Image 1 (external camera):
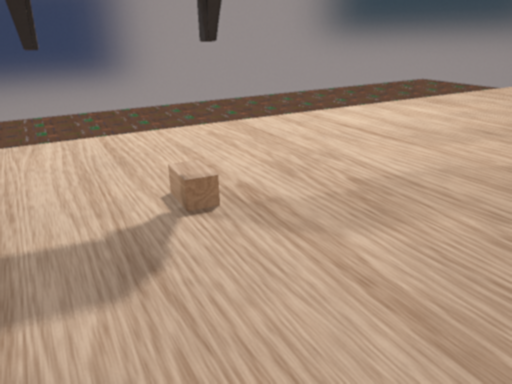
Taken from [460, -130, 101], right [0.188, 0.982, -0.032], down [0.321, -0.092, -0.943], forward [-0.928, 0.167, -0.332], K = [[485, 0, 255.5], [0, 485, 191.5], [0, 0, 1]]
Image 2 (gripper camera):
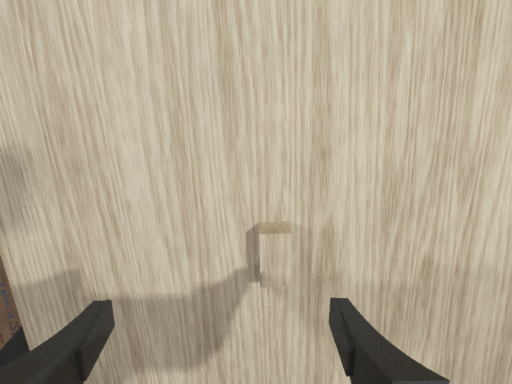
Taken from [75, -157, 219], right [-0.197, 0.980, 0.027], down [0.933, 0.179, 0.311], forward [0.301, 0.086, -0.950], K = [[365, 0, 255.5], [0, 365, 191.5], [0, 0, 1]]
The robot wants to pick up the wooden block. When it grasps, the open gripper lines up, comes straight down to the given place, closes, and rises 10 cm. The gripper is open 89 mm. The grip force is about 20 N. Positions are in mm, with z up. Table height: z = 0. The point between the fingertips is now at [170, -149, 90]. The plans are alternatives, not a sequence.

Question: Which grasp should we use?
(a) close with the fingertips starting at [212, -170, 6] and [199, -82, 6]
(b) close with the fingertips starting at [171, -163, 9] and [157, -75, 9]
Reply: (b)

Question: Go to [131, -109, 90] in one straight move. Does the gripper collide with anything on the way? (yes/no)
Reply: no

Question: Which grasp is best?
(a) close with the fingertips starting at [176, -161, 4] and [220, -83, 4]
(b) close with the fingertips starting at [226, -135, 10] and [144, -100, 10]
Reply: (b)

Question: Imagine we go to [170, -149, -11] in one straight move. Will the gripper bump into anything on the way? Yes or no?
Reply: Yes

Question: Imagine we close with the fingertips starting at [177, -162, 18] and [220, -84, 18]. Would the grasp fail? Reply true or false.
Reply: true

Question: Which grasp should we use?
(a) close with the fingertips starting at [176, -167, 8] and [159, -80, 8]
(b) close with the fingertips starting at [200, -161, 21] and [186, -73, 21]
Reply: (a)

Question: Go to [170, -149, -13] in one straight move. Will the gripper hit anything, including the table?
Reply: Yes

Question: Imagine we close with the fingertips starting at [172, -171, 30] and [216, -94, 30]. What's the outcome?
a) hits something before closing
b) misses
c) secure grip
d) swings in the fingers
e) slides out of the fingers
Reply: b

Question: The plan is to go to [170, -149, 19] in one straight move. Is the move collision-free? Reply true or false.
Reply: true

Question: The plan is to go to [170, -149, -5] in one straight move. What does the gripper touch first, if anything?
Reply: The table

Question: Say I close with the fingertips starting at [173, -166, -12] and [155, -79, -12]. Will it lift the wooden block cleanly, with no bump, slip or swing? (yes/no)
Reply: no
